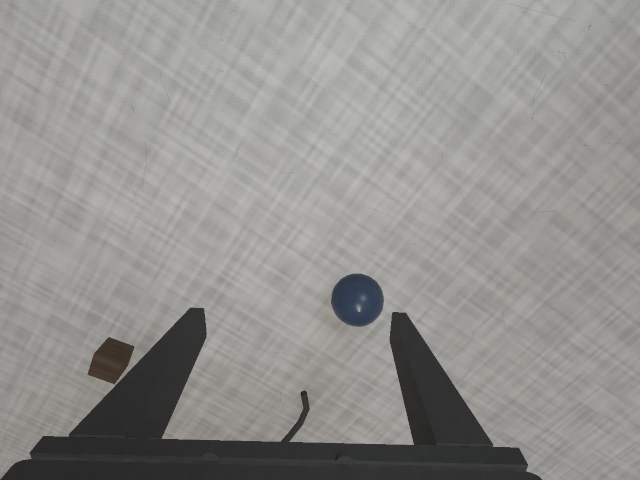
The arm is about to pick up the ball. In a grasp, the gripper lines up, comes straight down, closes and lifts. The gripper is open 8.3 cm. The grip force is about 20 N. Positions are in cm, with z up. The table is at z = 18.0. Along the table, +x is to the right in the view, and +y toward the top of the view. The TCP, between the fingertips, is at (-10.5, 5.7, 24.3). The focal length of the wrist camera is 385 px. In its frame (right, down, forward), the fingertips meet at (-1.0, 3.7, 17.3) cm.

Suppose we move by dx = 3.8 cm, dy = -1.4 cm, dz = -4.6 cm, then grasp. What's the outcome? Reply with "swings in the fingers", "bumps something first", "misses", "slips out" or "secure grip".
secure grip

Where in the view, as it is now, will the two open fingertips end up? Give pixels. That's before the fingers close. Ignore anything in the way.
(298, 298) and (444, 301)

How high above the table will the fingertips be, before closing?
1.8 cm

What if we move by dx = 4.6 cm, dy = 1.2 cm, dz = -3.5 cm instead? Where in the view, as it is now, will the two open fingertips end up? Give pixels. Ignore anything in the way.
(310, 263) and (470, 267)

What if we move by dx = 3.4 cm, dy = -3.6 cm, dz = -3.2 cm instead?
(289, 344) and (438, 347)

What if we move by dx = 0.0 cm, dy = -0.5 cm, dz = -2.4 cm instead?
(220, 303) and (382, 307)
